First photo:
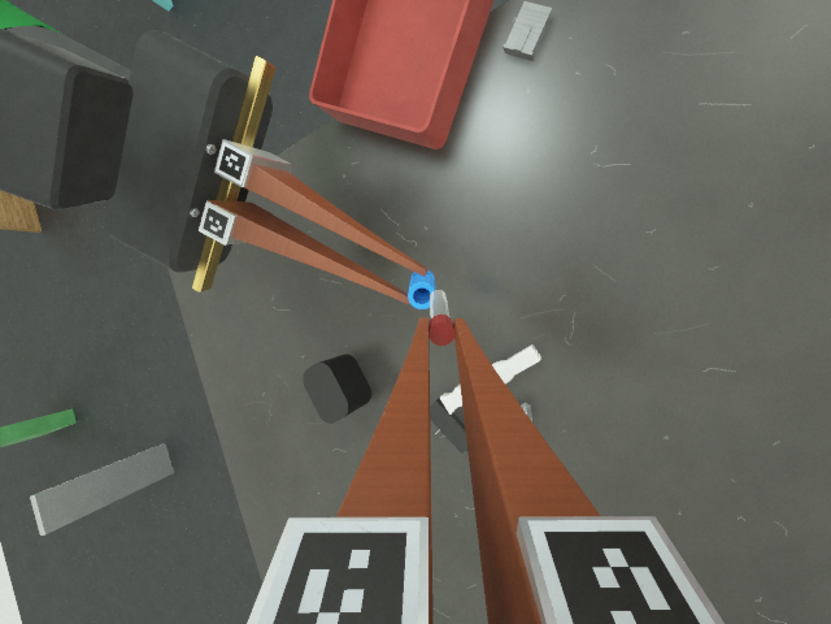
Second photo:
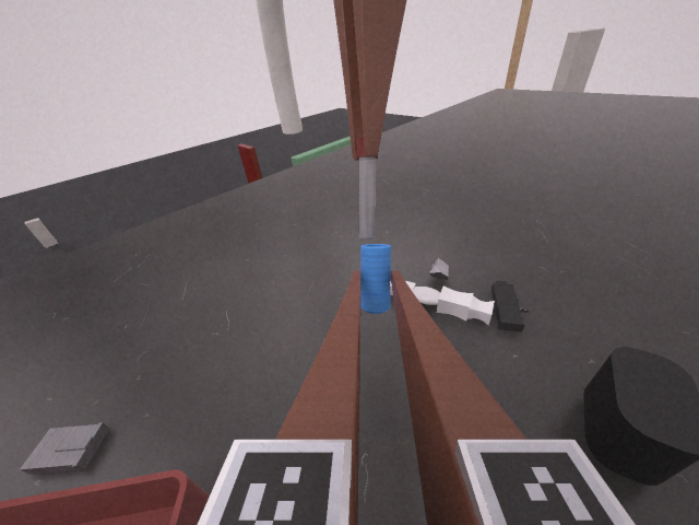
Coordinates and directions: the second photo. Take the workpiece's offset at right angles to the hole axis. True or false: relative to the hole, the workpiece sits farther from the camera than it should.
True
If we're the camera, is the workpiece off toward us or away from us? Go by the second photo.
away from us
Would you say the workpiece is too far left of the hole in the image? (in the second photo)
Yes
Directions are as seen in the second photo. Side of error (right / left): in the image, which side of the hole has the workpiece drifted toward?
Left
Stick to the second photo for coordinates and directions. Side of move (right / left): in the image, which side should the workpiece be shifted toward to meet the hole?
Right
